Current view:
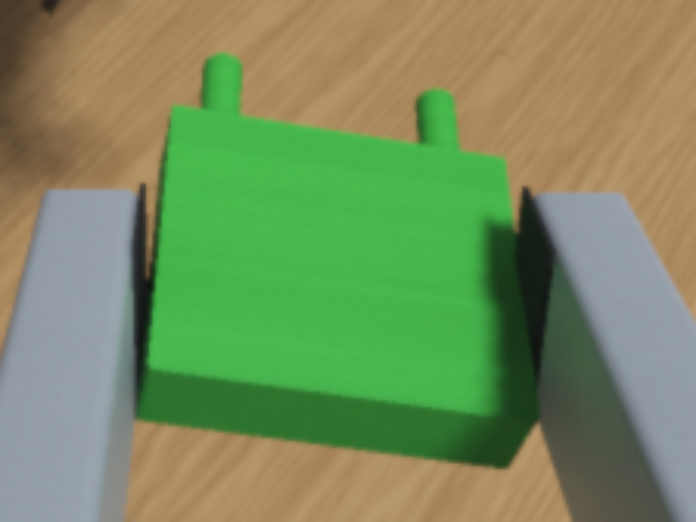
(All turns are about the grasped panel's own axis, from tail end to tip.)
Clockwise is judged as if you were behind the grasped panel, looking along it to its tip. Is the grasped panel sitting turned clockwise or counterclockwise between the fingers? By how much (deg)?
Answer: clockwise, 10°
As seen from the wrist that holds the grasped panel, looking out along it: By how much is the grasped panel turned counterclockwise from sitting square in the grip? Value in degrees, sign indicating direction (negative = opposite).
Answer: -10
